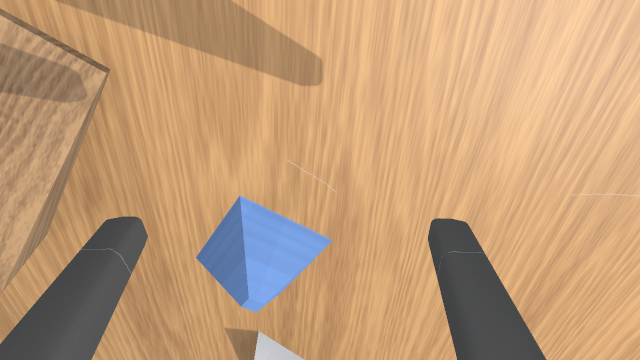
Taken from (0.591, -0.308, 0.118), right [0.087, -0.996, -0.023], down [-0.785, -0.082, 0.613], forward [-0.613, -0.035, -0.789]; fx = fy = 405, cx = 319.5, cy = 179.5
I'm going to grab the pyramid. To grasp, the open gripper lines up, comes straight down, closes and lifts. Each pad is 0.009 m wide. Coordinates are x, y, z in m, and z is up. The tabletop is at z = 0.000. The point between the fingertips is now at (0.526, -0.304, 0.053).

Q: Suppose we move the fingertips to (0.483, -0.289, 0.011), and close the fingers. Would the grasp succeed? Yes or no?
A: No

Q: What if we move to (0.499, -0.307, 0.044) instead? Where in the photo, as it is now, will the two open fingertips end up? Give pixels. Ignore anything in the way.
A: (184, 275) and (410, 277)
